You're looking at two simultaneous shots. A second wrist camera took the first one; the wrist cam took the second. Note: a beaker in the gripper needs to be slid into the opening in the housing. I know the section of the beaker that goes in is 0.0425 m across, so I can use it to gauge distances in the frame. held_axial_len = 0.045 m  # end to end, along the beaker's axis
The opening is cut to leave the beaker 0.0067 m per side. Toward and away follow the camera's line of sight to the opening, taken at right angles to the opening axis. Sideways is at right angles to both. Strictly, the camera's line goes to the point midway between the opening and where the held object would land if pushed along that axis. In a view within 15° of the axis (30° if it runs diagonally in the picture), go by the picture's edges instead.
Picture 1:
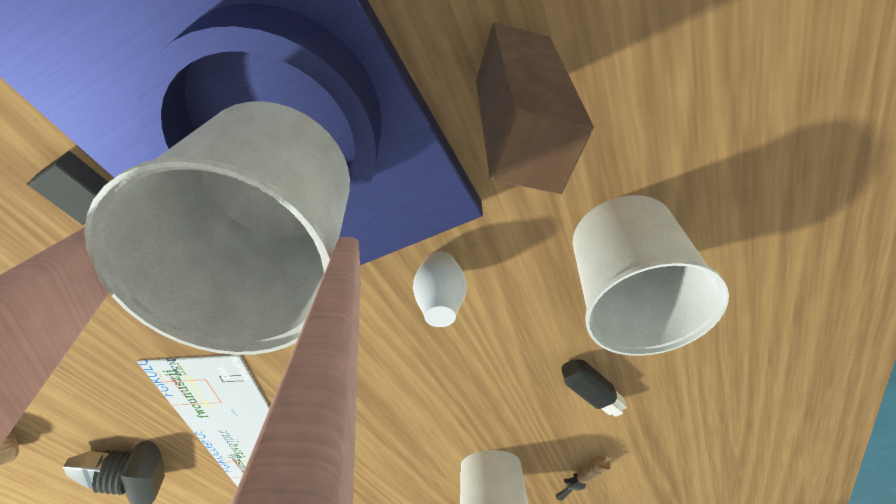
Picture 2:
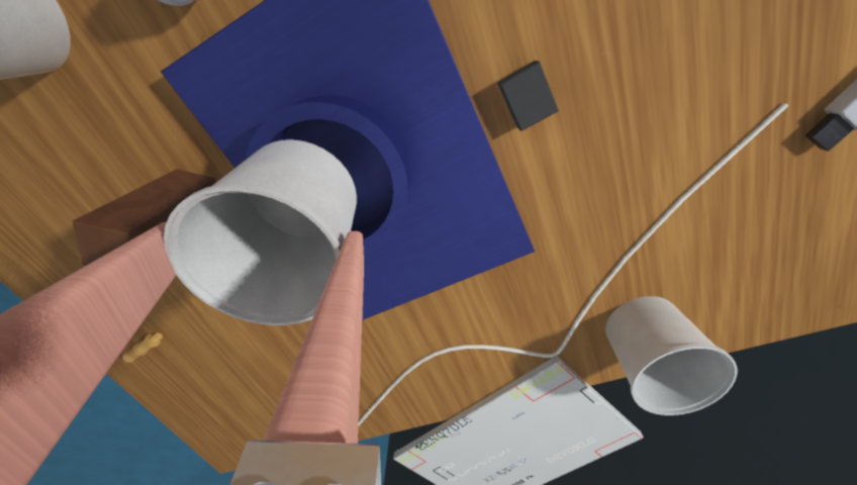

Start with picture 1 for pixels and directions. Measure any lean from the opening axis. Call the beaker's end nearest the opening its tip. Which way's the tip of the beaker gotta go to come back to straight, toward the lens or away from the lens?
Toward

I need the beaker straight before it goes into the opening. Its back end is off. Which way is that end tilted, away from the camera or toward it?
Toward the camera.

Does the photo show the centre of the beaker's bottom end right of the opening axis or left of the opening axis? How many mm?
Right, 7 mm

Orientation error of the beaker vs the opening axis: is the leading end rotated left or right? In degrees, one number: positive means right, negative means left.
4.4

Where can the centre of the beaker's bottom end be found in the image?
[274, 175]

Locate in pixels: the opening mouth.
[261, 145]

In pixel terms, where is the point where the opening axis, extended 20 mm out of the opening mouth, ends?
[241, 183]

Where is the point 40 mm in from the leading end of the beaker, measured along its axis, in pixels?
[222, 258]

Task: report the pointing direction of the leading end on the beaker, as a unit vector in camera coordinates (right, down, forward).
[0.00, -0.58, 0.82]

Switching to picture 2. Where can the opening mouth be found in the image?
[327, 188]

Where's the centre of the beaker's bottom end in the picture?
[301, 193]

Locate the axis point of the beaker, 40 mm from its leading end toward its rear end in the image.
[263, 255]

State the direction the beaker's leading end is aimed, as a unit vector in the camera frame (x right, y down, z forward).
[0.00, -0.58, 0.82]

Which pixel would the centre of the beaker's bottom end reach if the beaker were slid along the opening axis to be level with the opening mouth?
[310, 182]

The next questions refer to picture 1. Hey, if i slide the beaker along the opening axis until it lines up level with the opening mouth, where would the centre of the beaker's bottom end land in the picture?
[284, 152]

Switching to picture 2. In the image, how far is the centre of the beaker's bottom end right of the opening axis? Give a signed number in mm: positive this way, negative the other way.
-6

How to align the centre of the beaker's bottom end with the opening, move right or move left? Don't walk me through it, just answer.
Right
